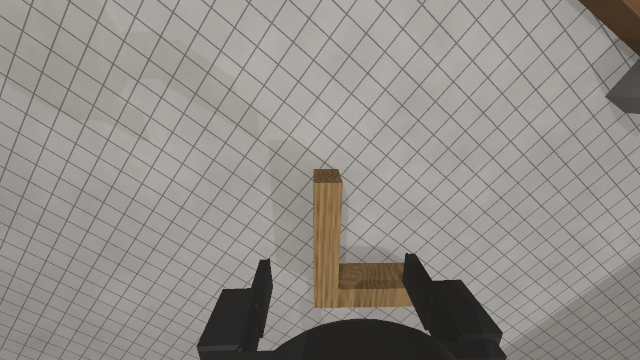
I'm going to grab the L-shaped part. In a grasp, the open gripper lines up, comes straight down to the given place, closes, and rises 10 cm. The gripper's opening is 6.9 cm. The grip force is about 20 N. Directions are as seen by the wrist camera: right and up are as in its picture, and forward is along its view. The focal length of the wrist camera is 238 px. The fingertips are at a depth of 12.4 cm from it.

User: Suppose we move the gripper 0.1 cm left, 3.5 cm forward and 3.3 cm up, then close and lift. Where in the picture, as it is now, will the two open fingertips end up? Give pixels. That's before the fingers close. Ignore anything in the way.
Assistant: (280, 202) and (383, 198)

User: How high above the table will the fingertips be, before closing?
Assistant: 3.8 cm

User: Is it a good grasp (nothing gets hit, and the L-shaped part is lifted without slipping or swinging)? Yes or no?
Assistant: No
